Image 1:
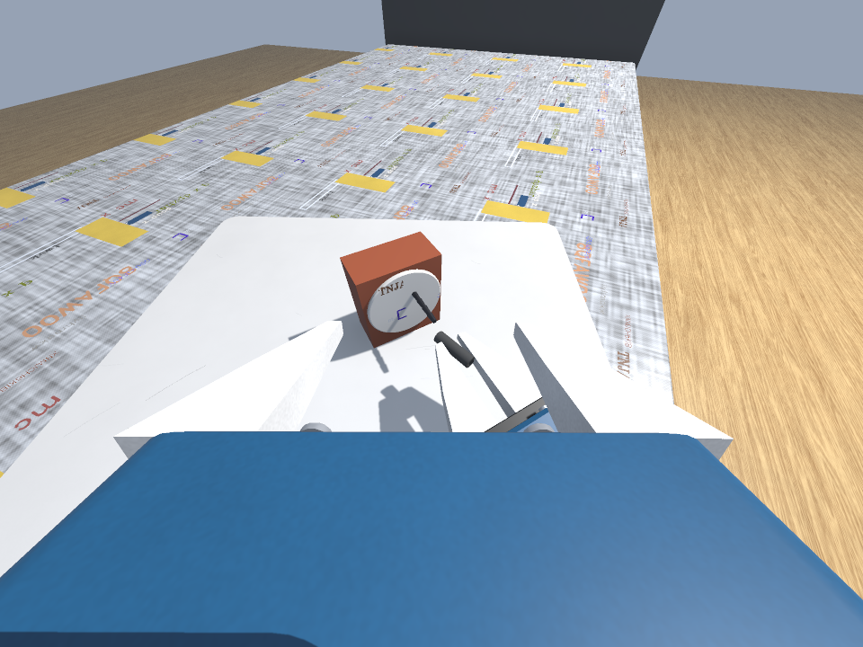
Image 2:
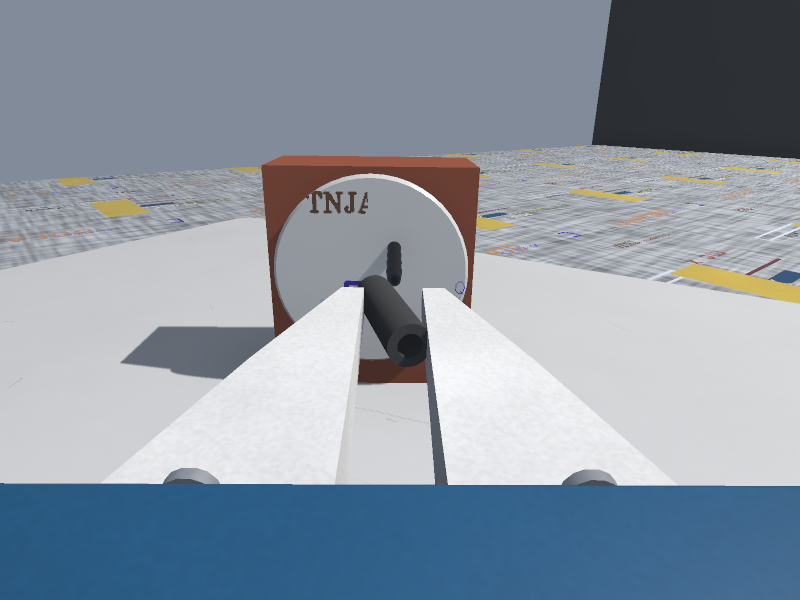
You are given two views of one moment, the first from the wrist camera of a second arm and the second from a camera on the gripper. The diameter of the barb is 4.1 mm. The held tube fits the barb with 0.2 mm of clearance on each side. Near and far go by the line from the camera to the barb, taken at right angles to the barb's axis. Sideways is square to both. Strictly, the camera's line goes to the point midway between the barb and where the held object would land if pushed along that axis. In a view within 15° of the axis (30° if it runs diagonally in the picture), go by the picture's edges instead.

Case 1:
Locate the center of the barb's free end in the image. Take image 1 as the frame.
(434, 321)

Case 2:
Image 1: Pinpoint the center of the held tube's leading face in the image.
(438, 336)

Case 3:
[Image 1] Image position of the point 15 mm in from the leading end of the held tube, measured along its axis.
(455, 350)

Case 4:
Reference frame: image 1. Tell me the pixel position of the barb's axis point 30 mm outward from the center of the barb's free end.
(459, 355)

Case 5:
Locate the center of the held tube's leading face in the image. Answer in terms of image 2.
(373, 292)

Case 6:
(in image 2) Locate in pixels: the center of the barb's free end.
(394, 280)

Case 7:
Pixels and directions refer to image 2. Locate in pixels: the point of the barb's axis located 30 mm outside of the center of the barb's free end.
(393, 331)

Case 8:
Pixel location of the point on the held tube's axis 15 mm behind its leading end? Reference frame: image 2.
(391, 318)

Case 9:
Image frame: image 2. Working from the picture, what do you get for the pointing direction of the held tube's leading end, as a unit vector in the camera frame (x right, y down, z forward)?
[-0.27, -0.35, 0.90]

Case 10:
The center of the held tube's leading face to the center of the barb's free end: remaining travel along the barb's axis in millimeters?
12.0 mm

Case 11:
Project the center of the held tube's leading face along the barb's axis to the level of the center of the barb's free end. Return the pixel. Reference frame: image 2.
(375, 275)

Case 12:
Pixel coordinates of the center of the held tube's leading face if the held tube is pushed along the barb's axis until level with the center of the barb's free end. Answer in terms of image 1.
(428, 323)

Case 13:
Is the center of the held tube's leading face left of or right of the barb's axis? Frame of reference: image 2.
left

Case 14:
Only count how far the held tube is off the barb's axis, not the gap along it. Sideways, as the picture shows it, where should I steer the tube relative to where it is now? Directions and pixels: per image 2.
Further right

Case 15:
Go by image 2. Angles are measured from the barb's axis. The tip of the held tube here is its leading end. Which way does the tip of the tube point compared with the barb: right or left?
Left

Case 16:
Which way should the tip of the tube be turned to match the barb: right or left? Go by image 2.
Right

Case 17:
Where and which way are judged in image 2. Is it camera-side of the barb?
Yes.

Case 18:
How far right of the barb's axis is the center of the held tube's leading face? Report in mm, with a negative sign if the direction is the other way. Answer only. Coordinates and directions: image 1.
-3.7

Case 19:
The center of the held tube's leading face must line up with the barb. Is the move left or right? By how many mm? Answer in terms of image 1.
3.7 mm right

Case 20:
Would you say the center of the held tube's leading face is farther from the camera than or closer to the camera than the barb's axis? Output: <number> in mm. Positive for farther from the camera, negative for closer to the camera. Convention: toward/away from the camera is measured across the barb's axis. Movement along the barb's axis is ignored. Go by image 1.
-2.6

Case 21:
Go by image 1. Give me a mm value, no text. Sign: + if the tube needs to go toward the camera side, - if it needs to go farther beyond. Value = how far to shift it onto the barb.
-2.6

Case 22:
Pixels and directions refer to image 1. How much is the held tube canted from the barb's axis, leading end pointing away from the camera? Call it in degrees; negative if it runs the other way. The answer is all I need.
-6

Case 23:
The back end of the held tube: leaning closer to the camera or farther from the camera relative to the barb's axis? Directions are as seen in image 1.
farther
